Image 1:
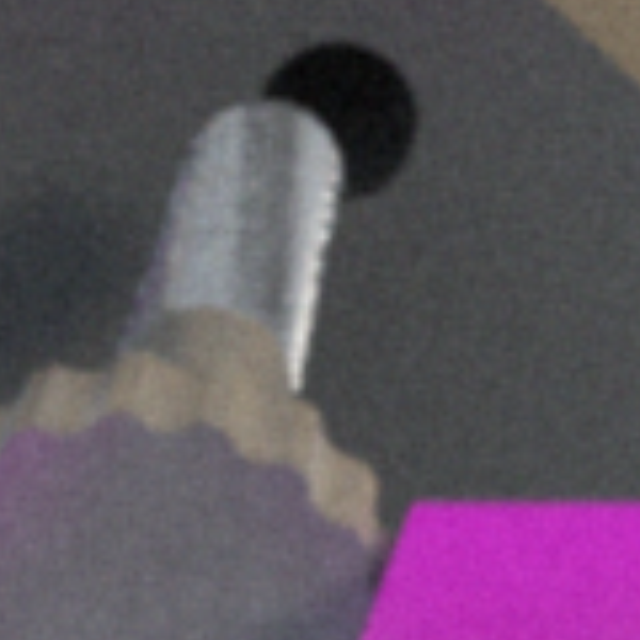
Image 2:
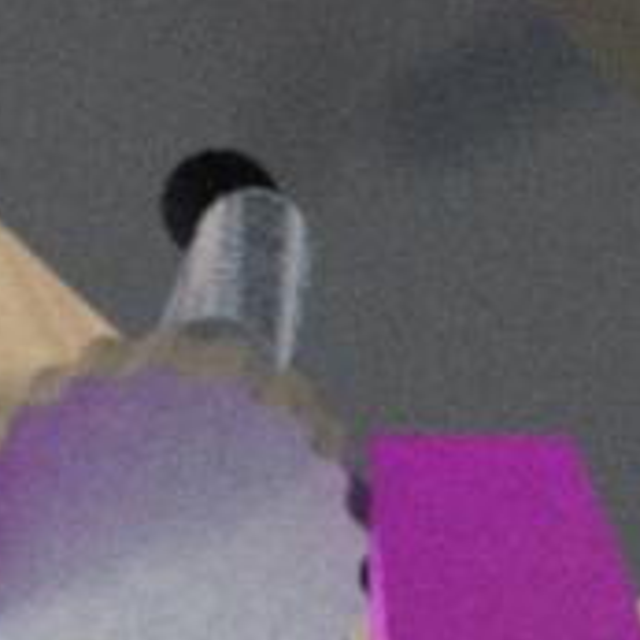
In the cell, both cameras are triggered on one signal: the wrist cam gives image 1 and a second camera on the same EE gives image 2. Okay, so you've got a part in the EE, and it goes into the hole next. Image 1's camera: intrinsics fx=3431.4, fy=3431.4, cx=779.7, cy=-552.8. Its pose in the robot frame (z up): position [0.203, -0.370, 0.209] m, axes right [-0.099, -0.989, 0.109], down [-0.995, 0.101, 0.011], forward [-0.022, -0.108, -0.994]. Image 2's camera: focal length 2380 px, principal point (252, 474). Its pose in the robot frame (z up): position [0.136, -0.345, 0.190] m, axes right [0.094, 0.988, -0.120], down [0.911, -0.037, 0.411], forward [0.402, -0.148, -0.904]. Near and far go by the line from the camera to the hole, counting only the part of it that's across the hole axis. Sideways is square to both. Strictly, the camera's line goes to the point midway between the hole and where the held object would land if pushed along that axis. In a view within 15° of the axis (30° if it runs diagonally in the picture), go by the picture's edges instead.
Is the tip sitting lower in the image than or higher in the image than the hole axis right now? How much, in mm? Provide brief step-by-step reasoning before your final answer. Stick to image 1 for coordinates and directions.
Tip at (264, 172), hole at (337, 122)
Gap along the axis ≈ 7.1 mm
Pushed straight in, it lands at (271, 134)
Its miss has a component of 10.7 px toward the bottom of the picture
Scale that way ≈ 24.48 px/mm
Offset = 10.7 / 24.48 = 0.4 mm
Answer: lower, 0.4 mm
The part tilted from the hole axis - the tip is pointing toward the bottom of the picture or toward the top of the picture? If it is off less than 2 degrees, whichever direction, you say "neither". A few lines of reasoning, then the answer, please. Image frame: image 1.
Tip at (264, 172)
30 mm back along its center line: (180, 474)
If it were straight, that would be at (223, 393)
The difference has a component of 81.2 px toward the bottom of the picture
At about 33.24 px/mm, that's 81.2 / 33.24 = 2.4 mm
Its tail end leans asin(2.4 / 30) = 5° that way, so its tip points toward the top of the picture
Answer: up
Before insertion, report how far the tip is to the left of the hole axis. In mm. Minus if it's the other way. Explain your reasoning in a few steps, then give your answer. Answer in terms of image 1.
Tip at (264, 172), hole at (337, 122)
Gap along the axis ≈ 7.1 mm
Pushed straight in, it lands at (271, 134)
Its miss has a component of 66.1 px to the left
Scale that way ≈ 24.76 px/mm
Offset = 66.1 / 24.76 = 2.7 mm
Answer: +2.7
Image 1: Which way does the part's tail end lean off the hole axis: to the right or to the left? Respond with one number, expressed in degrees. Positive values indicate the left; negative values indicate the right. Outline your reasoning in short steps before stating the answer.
Tip at (264, 172)
30 mm back along its center line: (180, 474)
If it were straight, that would be at (223, 393)
The difference has a component of 43.9 px to the left
At about 33.78 px/mm, that's 43.9 / 33.78 = 1.3 mm
Its tail end leans asin(1.3 / 30) = 2° that way, so its tip points to the right
Answer: +2
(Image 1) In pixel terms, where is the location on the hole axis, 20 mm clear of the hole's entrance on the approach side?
(326, 239)
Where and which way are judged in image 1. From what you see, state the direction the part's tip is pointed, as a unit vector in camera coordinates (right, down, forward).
[-0.07, -0.09, 0.99]
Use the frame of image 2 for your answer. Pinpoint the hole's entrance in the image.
(221, 207)
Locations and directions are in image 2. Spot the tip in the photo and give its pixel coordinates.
(255, 245)
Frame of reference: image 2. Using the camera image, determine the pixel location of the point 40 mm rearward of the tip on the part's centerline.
(169, 529)
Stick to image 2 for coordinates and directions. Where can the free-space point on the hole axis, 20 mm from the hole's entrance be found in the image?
(164, 343)
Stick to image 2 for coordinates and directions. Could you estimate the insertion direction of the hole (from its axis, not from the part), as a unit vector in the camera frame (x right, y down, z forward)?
[0.12, -0.41, 0.90]
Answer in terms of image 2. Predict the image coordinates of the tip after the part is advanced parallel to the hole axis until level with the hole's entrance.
(270, 202)
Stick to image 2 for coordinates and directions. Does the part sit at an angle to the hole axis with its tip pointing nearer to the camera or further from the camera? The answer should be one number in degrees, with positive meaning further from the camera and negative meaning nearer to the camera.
+5
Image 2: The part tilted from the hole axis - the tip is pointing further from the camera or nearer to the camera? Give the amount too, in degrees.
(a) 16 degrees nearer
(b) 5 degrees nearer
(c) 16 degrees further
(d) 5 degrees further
d
